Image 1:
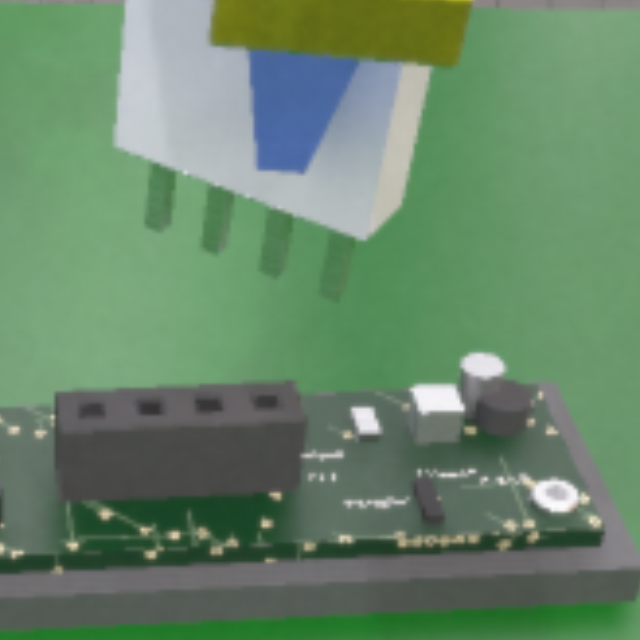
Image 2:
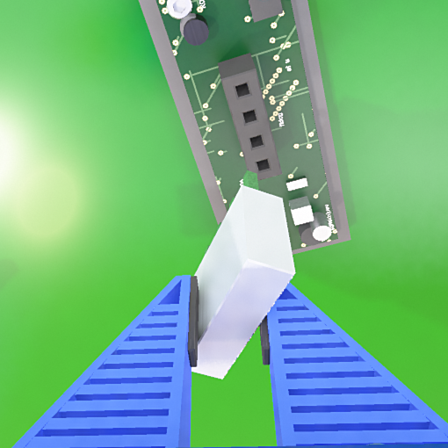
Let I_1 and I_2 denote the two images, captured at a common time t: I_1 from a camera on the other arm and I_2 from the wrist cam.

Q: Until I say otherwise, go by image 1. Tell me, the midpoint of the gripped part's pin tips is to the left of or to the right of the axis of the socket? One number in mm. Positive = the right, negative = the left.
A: 6.5
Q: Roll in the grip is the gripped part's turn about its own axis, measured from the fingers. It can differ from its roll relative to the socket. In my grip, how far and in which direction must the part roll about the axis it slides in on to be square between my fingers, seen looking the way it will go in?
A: 25.8° counterclockwise
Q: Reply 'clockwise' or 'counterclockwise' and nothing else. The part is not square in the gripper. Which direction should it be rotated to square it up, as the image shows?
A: counterclockwise
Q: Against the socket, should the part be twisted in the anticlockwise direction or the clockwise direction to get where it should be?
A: anticlockwise
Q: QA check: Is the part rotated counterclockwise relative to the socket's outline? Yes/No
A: No
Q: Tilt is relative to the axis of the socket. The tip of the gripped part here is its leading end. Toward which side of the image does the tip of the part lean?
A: Left
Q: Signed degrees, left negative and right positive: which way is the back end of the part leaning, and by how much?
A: +2.5°
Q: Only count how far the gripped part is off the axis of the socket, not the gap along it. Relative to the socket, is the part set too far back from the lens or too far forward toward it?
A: Too far forward toward the lens, 9.8 mm.
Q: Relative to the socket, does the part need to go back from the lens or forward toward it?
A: Back from the lens, 9.8 mm.
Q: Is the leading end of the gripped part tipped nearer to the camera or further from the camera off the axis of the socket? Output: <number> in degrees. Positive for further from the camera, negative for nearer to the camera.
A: 3.6
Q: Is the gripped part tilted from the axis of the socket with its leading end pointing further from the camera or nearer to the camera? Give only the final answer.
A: Further
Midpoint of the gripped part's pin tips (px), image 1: x=242, y=258
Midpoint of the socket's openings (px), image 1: x=179, y=404
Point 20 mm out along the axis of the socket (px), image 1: x=188, y=280
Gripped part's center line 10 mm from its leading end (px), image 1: x=252, y=188
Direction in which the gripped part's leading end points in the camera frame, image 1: [0.00, 0.70, 0.72]
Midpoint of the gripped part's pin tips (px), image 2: x=229, y=214
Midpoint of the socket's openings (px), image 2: x=253, y=129
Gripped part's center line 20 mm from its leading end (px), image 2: x=231, y=274
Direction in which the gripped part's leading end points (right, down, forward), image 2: [0.04, -0.61, 0.79]
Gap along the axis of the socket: 29.7 mm
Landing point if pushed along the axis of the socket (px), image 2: x=220, y=154
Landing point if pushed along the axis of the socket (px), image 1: x=225, y=451
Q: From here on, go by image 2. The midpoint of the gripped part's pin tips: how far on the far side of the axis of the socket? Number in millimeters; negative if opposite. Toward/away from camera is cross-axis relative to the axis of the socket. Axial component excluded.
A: 5.4
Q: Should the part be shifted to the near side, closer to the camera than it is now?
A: Yes
